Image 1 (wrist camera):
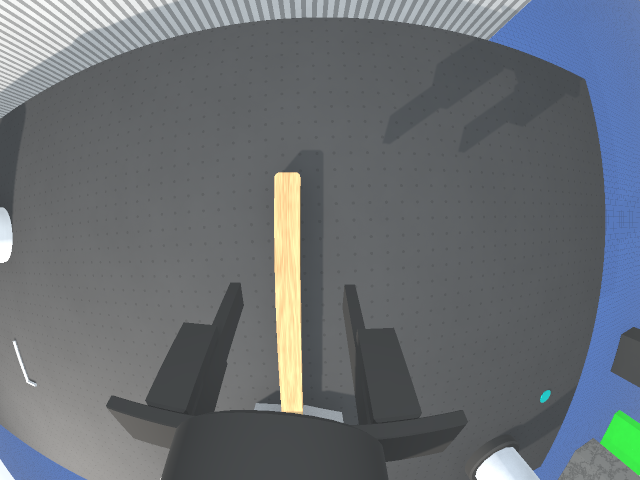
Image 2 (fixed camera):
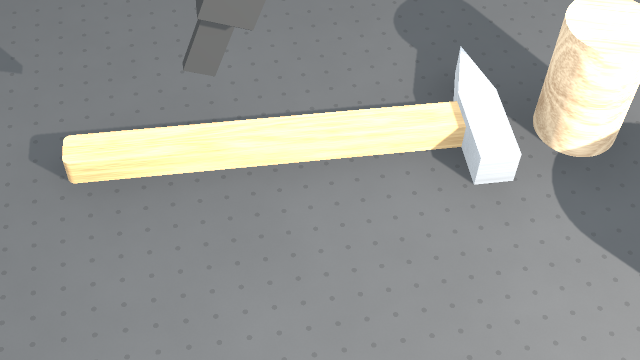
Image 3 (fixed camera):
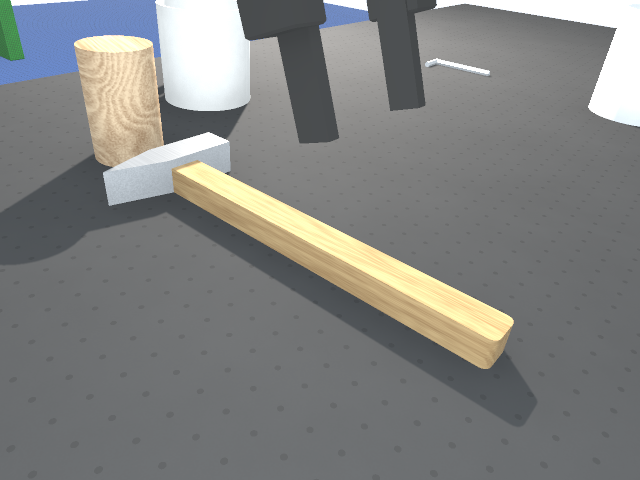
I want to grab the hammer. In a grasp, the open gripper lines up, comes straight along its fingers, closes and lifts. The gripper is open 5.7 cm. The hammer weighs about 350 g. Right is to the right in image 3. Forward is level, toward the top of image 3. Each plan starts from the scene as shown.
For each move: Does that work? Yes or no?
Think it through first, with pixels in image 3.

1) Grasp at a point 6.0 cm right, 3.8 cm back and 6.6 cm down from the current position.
Open fingertips: [461, 340] and [518, 279]
Their height above the table: 2.5 cm
Way in: clear.
Between the pads: nothing. They close 0.5 cm short of it.
Answer: No

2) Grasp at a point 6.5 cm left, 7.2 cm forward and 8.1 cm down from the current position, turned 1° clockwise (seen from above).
Open fingertips: [204, 215] and [274, 187]
Their height above the table: 0.9 cm
Way in: clear.
The fingers overlap it by 1.2 cm from their tips.
Width at the pads: 2.1 cm
Once gripped, the pads press on it head-on.
Weight: about 350 g
Center of mass: [194, 174]
The pads can hold that.
Answer: Yes
